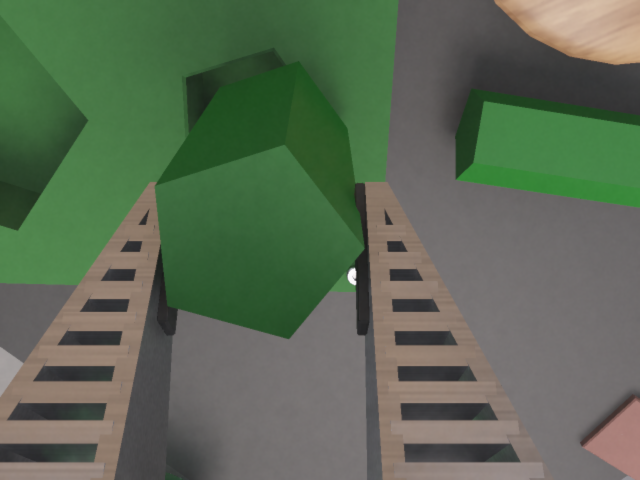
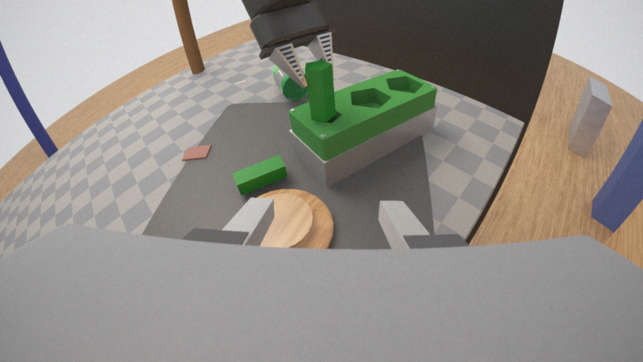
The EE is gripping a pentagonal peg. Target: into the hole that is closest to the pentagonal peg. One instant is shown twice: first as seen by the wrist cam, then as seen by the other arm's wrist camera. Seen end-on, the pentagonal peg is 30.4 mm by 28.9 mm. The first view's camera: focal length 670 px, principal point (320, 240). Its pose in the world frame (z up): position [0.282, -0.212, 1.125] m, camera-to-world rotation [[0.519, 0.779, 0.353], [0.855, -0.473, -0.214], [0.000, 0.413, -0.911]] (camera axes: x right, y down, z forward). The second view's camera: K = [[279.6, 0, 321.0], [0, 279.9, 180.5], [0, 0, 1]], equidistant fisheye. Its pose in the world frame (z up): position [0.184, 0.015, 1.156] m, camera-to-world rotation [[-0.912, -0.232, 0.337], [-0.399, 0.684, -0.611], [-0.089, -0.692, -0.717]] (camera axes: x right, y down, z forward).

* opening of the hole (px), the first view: (249, 124)
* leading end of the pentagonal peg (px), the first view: (278, 128)
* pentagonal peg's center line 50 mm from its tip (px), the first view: (260, 208)
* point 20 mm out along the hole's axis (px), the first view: (239, 149)
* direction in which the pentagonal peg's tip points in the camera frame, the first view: [0.00, -0.41, 0.91]
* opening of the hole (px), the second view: (327, 115)
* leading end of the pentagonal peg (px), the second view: (322, 115)
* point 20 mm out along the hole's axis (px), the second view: (326, 101)
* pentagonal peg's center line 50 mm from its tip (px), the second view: (318, 77)
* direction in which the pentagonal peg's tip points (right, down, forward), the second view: [0.09, 0.69, 0.72]
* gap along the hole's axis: 3 mm
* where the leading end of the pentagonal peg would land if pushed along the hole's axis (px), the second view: (322, 117)
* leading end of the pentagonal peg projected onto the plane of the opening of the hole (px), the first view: (279, 124)
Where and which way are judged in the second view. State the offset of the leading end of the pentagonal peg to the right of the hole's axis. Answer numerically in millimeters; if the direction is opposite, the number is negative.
-6
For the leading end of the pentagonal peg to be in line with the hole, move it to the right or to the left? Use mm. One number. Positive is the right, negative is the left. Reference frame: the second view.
6
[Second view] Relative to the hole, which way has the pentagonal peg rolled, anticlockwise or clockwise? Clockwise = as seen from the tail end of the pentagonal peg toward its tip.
anticlockwise
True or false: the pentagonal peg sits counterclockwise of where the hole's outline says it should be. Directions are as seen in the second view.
True.
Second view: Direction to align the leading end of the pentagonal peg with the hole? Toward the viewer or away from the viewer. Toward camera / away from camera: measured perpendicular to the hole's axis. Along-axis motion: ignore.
away
